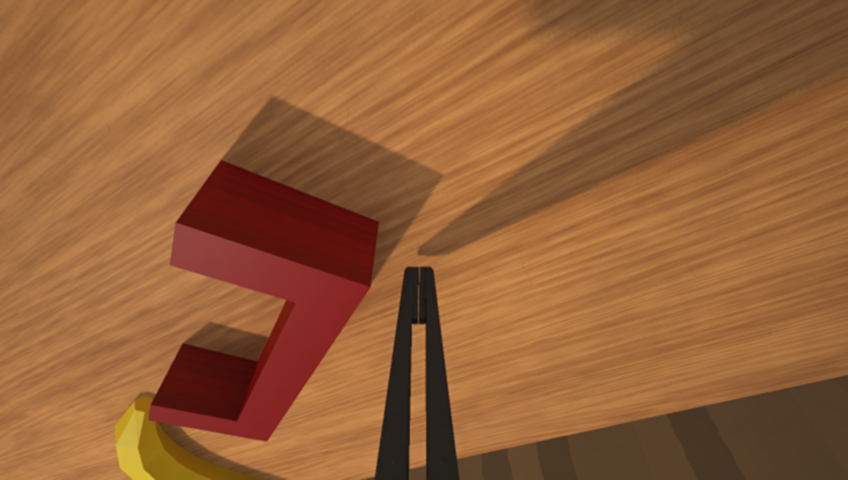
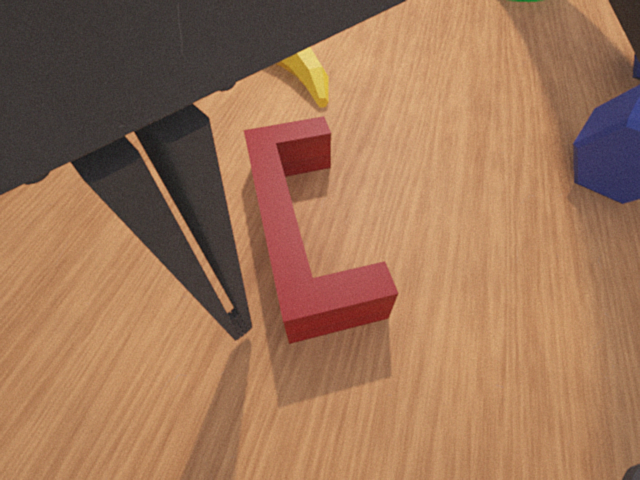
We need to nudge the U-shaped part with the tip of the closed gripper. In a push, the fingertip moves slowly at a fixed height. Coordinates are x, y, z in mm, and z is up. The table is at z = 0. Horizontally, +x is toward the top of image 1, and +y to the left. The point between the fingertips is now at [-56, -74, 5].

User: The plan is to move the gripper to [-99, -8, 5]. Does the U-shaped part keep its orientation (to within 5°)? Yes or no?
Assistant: Yes

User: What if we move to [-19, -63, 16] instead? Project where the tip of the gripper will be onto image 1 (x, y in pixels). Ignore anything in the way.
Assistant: [379, 206]

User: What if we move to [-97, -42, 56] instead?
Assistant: [322, 465]
